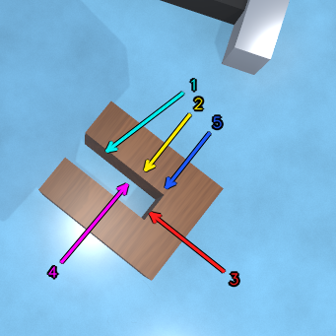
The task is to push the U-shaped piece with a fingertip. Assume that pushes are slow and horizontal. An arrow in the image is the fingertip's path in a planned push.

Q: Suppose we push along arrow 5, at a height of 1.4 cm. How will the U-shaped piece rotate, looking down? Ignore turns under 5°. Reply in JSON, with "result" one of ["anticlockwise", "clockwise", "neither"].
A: {"result": "clockwise"}
